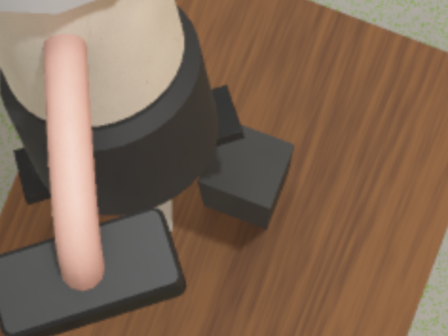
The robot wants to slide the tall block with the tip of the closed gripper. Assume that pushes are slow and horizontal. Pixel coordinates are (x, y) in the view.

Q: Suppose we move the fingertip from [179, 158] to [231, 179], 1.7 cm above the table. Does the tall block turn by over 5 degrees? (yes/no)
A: no

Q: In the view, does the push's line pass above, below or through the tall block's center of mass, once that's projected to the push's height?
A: Through it

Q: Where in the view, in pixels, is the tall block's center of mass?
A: [246, 177]
